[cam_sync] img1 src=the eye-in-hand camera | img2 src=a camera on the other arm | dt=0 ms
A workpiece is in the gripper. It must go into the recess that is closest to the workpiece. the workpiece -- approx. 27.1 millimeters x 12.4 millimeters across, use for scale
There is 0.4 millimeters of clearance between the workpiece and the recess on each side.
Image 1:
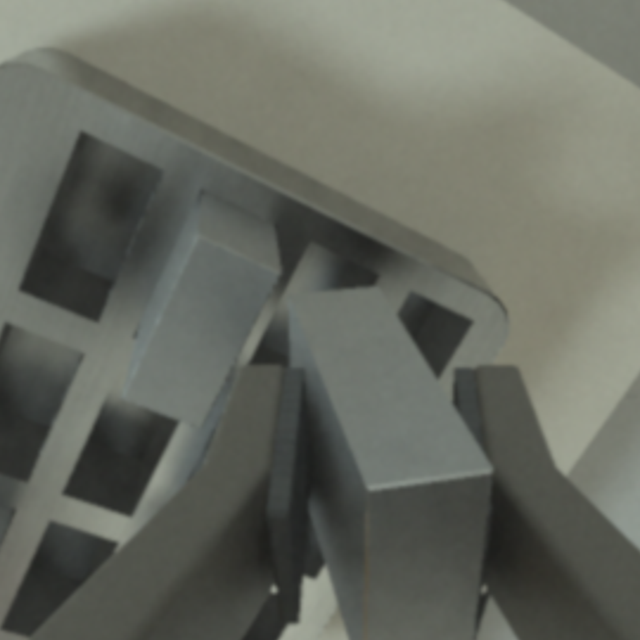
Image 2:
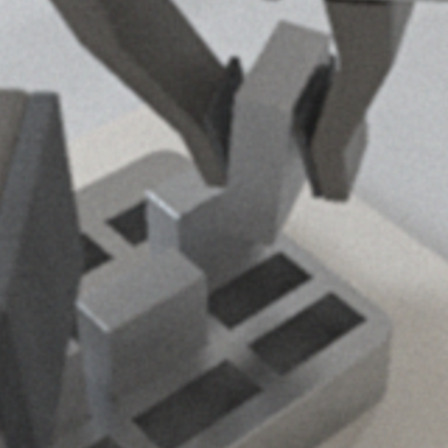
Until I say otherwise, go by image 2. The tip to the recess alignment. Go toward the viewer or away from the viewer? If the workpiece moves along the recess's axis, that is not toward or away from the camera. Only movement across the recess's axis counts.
Toward
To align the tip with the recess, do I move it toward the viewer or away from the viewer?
Toward
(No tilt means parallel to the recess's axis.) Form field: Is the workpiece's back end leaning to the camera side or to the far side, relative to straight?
The back end leans 6.0° to the camera side.
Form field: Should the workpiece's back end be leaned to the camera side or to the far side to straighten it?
The back end should be leaned 6.0° to the far side.
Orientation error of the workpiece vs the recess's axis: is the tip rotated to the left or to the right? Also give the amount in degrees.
4.3 degrees left
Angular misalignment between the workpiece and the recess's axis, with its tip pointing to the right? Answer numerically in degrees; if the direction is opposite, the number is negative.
-4.3
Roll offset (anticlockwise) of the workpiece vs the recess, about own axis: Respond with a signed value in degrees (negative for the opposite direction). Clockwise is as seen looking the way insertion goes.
+28.6
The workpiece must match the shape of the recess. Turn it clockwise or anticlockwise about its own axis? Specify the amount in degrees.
28.6 degrees clockwise
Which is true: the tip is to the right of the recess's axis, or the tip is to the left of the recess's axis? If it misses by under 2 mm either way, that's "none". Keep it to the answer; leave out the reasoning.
Right
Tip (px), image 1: [334, 377]
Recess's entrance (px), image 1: [308, 329]
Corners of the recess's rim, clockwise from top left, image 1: [310, 241], [380, 275], [306, 408], [238, 381]
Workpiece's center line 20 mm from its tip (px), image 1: [367, 455]
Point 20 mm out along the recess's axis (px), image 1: [318, 379]
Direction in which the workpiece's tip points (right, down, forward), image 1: [-0.25, -0.51, 0.82]
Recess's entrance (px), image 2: [255, 289]
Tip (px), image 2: [268, 200]
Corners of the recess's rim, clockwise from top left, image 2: [195, 301], [280, 250], [315, 277], [229, 331]
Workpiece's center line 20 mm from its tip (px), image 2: [275, 141]
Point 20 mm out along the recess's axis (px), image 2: [256, 230]
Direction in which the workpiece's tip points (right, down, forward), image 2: [-0.11, 0.70, 0.70]
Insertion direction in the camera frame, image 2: [-0.03, 0.78, 0.63]
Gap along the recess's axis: 27 mm
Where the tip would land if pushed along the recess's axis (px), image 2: [267, 281]
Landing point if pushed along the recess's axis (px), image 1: [317, 308]
